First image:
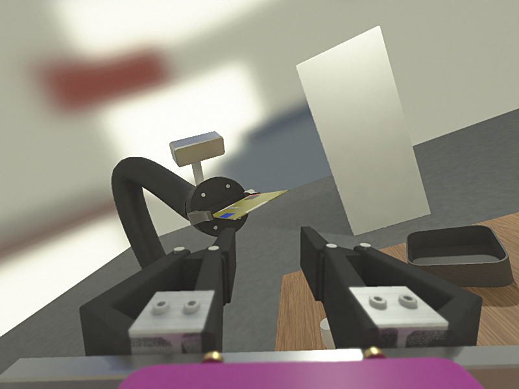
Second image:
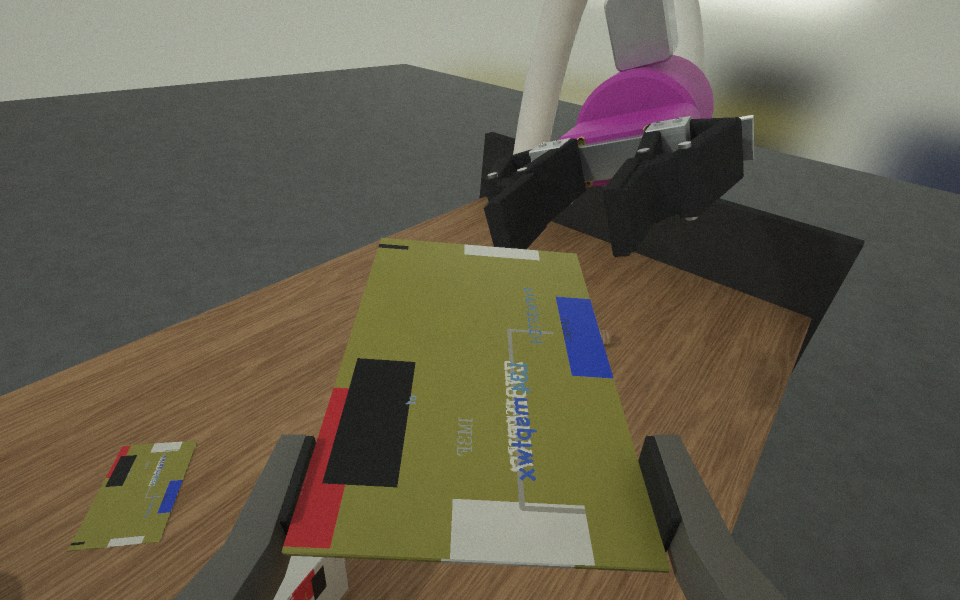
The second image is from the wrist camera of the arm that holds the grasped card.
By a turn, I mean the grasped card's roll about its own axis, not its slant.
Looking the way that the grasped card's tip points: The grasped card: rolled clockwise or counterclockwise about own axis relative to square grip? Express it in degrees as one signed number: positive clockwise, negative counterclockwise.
5
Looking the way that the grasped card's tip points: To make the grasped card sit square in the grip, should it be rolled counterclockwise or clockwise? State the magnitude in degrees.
Counterclockwise, 5°
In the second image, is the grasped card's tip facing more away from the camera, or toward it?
Away
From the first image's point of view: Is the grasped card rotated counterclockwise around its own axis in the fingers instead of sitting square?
Yes
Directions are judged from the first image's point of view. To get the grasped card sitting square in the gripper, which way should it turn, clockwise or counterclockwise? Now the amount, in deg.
Clockwise, 5°
